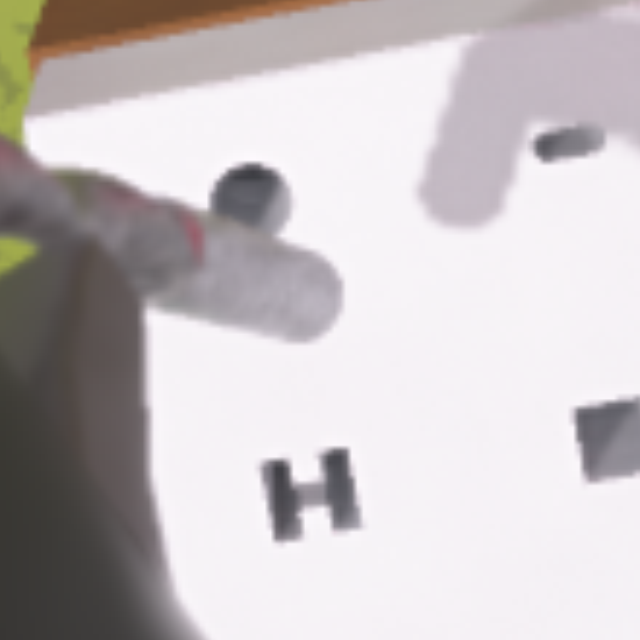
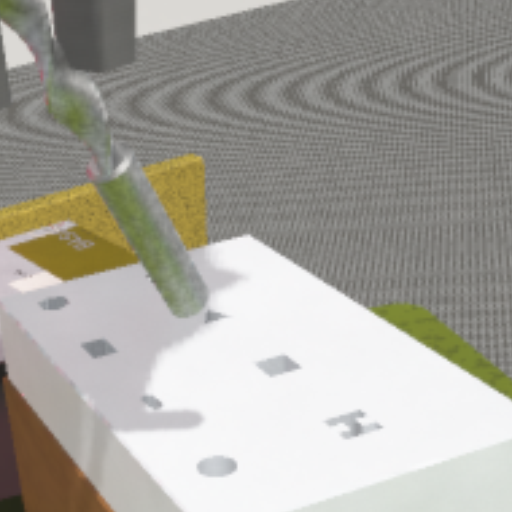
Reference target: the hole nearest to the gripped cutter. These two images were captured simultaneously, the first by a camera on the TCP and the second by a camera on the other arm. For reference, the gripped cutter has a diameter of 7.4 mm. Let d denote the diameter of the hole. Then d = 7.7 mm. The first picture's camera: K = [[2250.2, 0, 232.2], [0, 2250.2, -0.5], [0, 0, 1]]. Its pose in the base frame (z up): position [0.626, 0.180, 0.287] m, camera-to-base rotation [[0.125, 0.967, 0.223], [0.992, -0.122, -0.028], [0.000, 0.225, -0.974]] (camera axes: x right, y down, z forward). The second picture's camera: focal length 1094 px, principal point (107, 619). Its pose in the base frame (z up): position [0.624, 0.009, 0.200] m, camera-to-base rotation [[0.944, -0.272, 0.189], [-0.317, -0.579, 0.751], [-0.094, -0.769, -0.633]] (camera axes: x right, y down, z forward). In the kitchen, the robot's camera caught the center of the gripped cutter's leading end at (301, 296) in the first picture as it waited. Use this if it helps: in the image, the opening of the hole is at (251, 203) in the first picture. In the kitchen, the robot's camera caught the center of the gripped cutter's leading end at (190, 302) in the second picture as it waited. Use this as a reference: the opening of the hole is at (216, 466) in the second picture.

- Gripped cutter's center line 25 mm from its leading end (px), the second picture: (132, 201)
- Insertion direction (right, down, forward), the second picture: [0.09, 0.77, 0.63]
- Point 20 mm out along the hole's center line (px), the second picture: (213, 369)
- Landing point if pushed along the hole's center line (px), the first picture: (291, 175)
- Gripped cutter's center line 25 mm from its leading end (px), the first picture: (194, 263)
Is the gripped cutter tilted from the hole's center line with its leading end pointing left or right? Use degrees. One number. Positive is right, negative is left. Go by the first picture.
17
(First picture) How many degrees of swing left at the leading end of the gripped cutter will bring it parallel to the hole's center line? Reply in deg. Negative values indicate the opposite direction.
17
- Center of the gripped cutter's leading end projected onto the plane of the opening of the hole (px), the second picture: (198, 459)
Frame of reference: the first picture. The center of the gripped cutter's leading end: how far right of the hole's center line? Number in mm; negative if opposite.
3.8
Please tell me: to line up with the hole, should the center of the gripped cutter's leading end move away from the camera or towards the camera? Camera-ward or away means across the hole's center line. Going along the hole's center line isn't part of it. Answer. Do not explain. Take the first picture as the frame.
Away
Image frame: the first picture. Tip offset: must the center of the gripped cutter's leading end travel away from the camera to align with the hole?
Yes
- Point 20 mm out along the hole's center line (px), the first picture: (253, 278)
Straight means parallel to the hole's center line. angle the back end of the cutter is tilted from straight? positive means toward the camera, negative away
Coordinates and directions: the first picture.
+27°
